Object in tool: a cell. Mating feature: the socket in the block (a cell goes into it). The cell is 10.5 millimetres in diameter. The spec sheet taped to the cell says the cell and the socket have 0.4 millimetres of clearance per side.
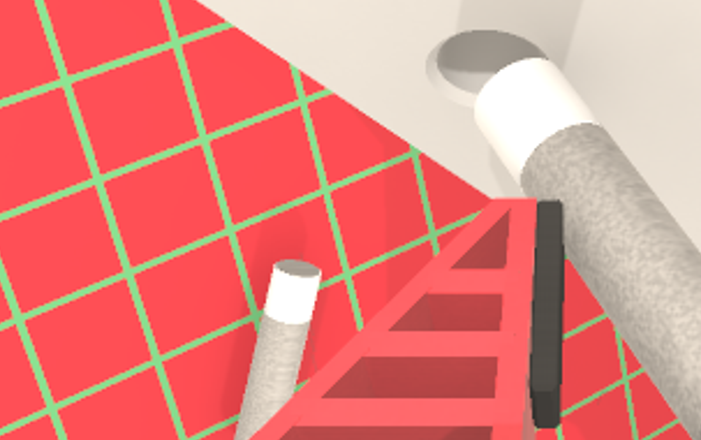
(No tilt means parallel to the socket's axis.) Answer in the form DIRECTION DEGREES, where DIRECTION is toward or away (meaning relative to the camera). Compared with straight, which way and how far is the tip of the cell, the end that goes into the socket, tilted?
away 9
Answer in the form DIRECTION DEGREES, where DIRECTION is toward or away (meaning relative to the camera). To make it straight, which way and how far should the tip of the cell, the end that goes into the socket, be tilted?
toward 9
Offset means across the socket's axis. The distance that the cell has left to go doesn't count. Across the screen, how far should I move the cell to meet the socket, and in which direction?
3.2 mm to the left
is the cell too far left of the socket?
no
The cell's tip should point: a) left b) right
b
